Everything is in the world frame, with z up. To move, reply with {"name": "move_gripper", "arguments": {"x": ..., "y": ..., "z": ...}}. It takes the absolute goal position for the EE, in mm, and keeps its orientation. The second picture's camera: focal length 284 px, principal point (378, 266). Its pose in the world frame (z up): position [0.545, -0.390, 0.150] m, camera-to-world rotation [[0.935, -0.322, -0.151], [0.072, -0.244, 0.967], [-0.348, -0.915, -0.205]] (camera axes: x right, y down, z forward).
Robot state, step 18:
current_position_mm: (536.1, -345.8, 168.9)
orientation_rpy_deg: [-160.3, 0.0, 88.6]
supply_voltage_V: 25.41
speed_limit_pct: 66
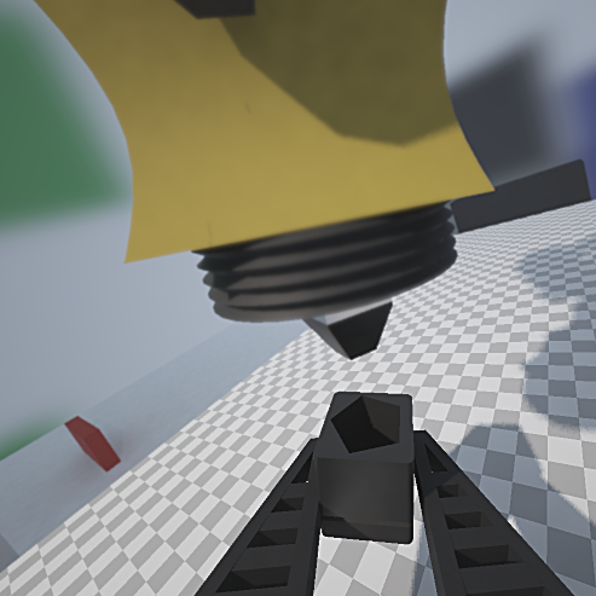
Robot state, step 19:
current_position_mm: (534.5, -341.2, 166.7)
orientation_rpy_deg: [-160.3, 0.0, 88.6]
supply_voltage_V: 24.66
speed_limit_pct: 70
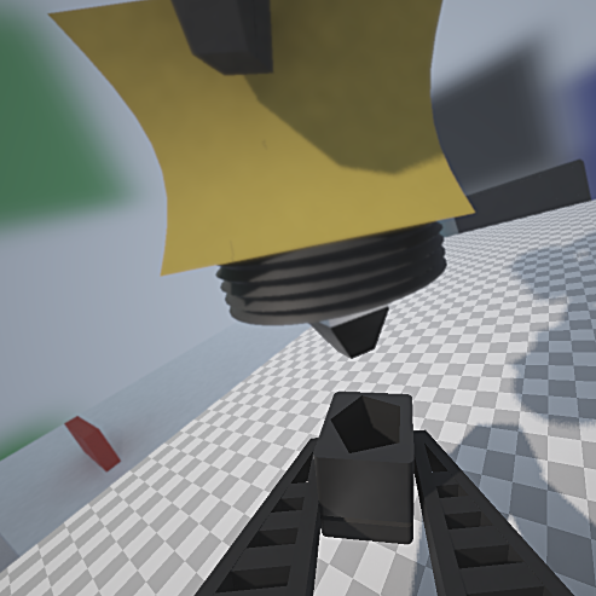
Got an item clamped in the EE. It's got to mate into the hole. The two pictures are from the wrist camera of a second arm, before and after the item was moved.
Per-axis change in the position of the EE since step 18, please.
(-1.6, 4.6, -2.2)
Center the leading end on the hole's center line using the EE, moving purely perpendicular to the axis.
{"name": "move_gripper", "arguments": {"x": 535.4, "y": -336.5, "z": 166.4}}
